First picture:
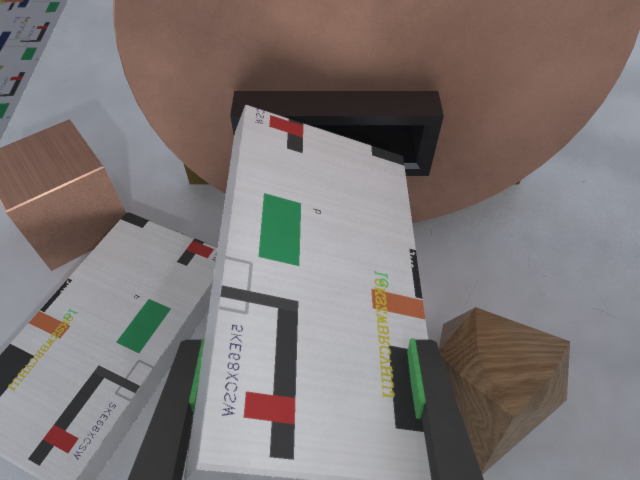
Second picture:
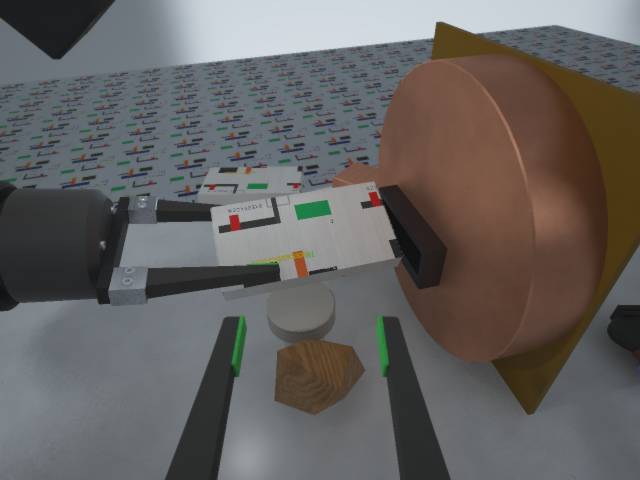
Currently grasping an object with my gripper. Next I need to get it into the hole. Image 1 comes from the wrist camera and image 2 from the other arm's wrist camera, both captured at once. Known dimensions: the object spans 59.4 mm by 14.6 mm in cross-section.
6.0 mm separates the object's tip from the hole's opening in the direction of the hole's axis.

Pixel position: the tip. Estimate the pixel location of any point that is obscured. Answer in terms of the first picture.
[320, 144]
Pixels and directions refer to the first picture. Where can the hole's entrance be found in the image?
[335, 147]
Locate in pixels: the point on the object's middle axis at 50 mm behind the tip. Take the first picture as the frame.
[320, 259]
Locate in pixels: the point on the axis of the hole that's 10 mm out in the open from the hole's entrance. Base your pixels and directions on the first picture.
[336, 167]
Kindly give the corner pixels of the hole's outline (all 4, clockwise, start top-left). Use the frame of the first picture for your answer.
[248, 128], [424, 128], [416, 166], [253, 166]
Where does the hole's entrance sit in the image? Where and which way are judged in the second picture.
[397, 234]
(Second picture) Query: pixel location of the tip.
[386, 222]
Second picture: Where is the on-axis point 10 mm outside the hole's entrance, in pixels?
[383, 237]
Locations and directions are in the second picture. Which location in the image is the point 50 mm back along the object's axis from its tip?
[314, 235]
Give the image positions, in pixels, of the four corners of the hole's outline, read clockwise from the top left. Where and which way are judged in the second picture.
[381, 198], [419, 254], [416, 277], [379, 219]
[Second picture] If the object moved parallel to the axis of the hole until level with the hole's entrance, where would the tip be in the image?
[395, 221]
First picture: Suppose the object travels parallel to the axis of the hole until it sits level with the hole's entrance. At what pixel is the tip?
[320, 132]
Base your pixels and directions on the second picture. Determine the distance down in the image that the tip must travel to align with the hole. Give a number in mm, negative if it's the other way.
9.5
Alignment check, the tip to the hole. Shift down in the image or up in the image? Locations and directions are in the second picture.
down
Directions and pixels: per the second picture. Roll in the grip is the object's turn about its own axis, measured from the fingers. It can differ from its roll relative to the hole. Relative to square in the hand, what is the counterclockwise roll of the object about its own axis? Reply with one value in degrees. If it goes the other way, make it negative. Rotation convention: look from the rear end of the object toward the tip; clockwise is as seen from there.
-23
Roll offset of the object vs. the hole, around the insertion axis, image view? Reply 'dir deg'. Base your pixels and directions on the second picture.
cw 23
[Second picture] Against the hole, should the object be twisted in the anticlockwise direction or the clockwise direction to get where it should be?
anticlockwise
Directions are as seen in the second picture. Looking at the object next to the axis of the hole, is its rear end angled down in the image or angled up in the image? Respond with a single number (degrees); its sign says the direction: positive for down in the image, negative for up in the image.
0
